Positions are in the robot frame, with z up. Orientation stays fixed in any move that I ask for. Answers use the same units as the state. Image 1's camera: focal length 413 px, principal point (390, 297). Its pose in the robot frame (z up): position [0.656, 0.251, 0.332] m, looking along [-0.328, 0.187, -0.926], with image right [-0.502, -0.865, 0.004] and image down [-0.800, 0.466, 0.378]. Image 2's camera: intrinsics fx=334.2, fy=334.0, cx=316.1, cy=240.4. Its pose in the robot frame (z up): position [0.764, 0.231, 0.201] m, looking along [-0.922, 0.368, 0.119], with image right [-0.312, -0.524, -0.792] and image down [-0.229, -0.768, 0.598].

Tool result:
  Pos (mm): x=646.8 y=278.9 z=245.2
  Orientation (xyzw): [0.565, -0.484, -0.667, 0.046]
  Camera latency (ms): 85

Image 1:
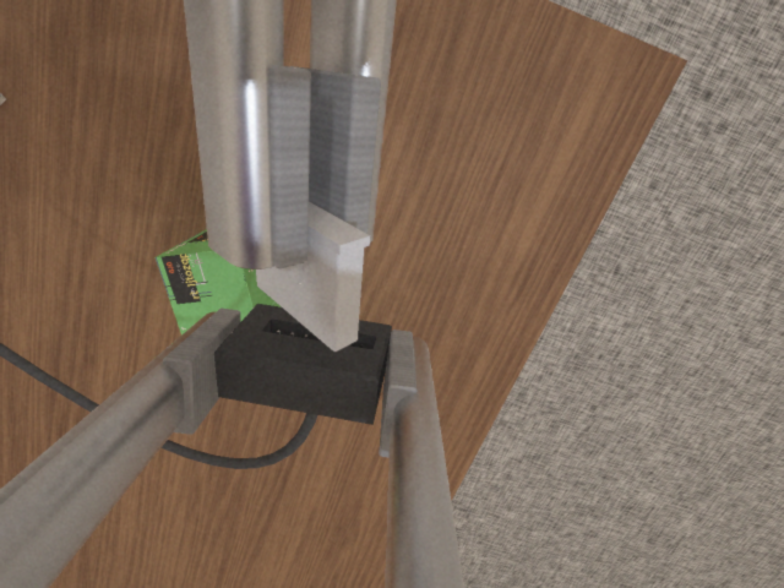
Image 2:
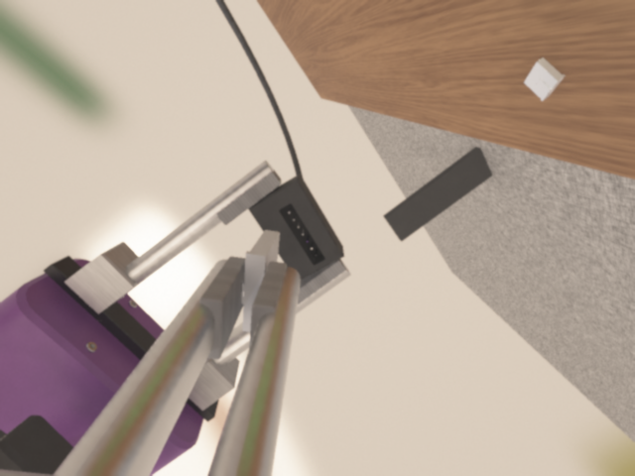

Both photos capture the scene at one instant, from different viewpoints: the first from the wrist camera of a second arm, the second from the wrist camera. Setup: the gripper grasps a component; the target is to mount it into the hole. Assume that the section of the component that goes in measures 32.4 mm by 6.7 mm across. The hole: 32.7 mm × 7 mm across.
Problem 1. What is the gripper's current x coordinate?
646.8
